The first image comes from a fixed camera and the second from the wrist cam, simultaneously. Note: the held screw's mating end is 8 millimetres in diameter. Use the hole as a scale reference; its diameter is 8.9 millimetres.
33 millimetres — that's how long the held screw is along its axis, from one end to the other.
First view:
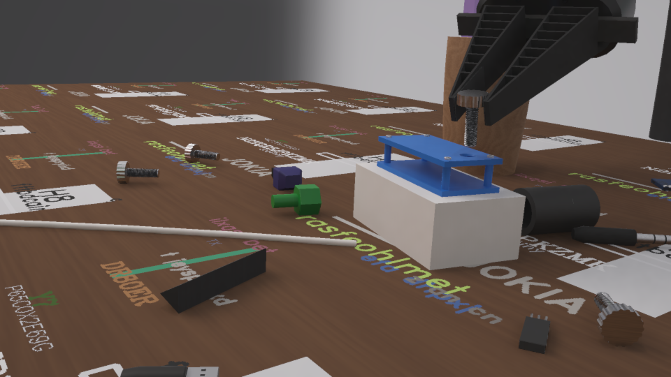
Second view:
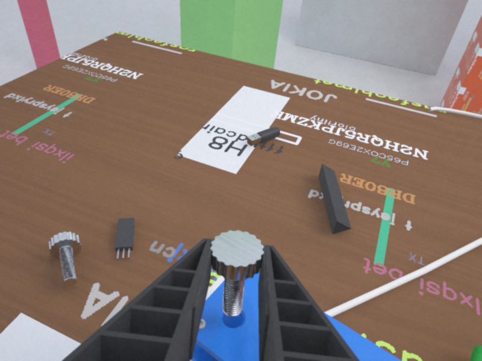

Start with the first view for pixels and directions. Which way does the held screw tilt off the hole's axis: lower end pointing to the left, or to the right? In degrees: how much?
Right, 2 deg
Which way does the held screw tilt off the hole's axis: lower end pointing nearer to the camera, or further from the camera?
Further
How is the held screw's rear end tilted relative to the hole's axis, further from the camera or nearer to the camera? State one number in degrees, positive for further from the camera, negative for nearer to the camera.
-8
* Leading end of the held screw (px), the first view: [470, 145]
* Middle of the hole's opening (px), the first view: [468, 155]
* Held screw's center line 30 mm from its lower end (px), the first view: [472, 98]
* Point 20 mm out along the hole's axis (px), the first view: [471, 124]
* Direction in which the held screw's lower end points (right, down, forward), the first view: [0.03, 0.93, 0.37]
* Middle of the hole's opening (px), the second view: [232, 317]
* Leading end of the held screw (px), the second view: [232, 309]
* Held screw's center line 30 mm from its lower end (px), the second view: [236, 254]
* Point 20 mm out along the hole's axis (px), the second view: [235, 289]
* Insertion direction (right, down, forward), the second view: [-0.07, 0.76, 0.64]
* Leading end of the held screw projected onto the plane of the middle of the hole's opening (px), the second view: [231, 317]
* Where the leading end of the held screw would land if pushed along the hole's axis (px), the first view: [469, 155]
